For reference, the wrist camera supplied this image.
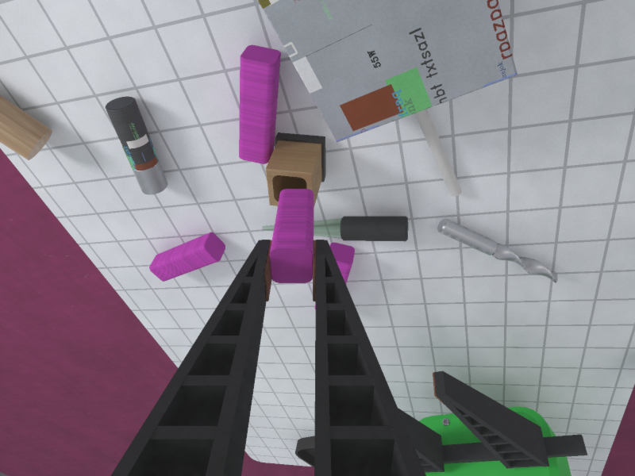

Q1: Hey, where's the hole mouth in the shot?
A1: (290,190)

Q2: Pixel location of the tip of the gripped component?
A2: (297,204)

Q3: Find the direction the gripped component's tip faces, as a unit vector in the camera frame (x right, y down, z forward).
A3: [0.00, -0.49, 0.87]

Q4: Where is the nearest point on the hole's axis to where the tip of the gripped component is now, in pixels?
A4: (285,203)

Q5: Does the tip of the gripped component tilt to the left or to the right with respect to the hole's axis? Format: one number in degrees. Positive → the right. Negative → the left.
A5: -5

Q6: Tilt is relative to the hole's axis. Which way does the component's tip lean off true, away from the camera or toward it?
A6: Away

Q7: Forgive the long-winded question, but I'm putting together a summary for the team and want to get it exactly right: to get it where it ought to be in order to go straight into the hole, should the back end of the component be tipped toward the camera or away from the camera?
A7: Away

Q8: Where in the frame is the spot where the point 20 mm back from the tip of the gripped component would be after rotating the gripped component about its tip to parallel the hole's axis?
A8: (287,235)

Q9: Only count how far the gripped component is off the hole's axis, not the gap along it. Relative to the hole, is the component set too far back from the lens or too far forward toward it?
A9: Too far forward toward the lens, 2 mm.

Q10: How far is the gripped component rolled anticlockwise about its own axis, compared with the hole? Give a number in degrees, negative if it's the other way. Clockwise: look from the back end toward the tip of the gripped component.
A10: 1

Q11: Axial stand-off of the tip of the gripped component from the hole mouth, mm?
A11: 9 mm

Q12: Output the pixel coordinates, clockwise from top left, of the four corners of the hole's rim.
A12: (271,174), (306,177), (307,205), (274,202)

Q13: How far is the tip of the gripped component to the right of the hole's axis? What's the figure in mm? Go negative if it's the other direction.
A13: 5

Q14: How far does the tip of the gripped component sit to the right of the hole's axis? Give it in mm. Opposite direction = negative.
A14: 5

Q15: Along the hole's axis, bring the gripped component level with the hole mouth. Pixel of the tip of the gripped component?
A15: (301,191)

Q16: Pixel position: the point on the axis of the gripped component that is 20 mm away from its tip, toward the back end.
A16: (295,225)
